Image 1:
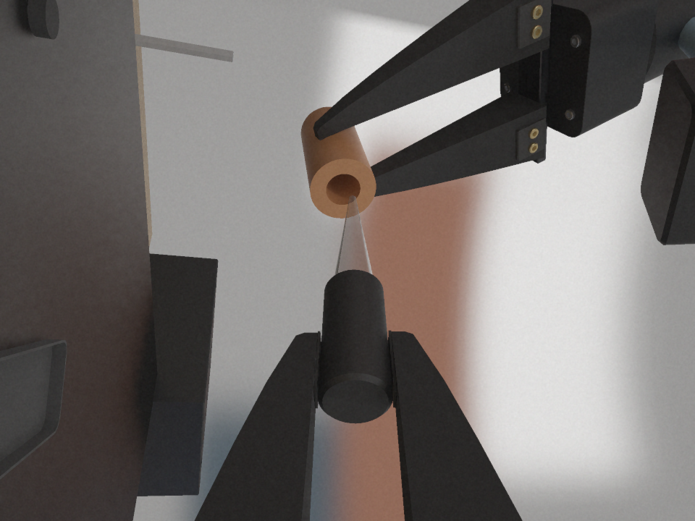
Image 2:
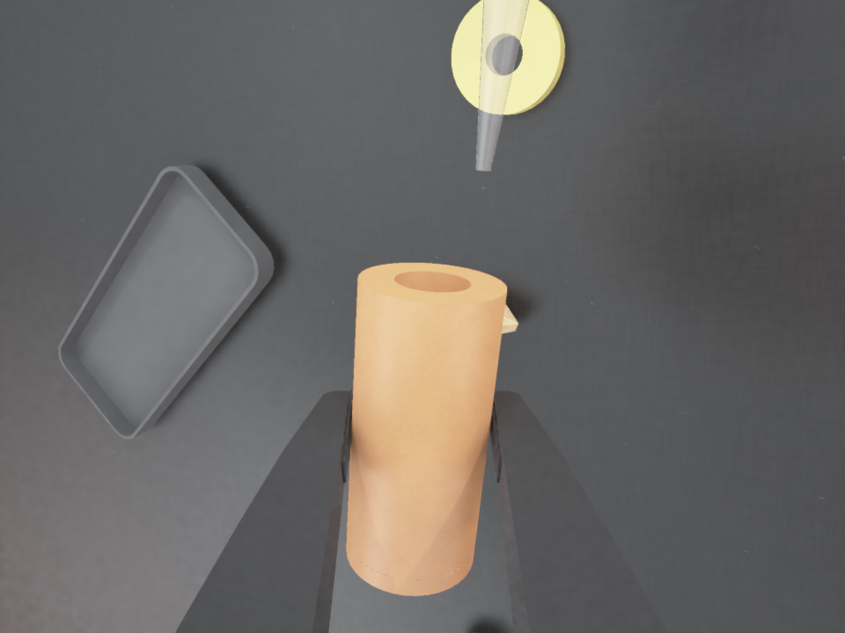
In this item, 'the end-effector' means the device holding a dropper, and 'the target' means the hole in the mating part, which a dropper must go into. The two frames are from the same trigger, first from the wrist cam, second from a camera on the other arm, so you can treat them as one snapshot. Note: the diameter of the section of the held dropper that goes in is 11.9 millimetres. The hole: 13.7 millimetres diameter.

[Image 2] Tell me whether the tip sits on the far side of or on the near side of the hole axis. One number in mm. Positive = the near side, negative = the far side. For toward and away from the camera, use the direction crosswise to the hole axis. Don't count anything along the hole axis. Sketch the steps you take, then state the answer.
Image 2: tip at (483, 170), hole at (432, 281)
Image 1: tip at (352, 198), hole at (343, 189)
Let g be the gap along the axis, d the offset away from image 2's camera, and s the offset to the right in image 2
s ≈ 6.7 mm
In image 2 it looks 18.5 mm out along the axis: 0.96 g + 0.26 d - 0.01 s = 18.5
In image 1 it looks 2.4 mm across the axis (right is positive): -1.0 d + 0.07 s = 2.4
Solving: g = 19.9 mm, d = -1.9 mm
So: 1.9

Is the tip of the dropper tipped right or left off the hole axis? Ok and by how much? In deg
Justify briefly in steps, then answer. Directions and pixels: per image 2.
Tip at (483, 170)
20 mm back along its center line: (500, 39)
If it were straight, that would be at (497, 36)
The difference has a component of 4.5 px right
At about 6.52 px/mm, that's 4.5 / 6.52 = 0.7 mm
Its back end leans asin(0.7 / 20) = 2° that way, so its tip points left
So: 2° left

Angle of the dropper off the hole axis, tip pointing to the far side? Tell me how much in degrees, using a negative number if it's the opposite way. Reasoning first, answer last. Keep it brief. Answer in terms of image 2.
Tip at (483, 170)
20 mm back along its center line: (500, 39)
If it were straight, that would be at (497, 36)
The difference has a component of 2.0 px to the far side
At about 0.77 px/mm, that's 2.0 / 0.77 = 2.6 mm
Its back end leans asin(2.6 / 20) = 7° that way, so its tip points to the near side
So: -7

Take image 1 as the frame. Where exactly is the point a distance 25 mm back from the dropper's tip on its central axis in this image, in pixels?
(353, 236)

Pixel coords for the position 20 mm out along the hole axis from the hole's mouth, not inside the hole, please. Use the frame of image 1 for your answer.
(350, 215)

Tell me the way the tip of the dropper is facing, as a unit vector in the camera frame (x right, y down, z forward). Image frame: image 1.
[0.00, -0.59, 0.81]

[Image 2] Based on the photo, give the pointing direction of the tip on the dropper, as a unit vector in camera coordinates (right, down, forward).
[-0.12, 0.97, 0.21]

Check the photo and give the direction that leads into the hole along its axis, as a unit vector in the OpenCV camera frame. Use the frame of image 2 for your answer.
[-0.08, 0.94, 0.33]

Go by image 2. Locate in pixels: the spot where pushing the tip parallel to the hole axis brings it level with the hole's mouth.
(470, 287)

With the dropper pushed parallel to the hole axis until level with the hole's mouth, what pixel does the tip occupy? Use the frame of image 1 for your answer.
(345, 173)
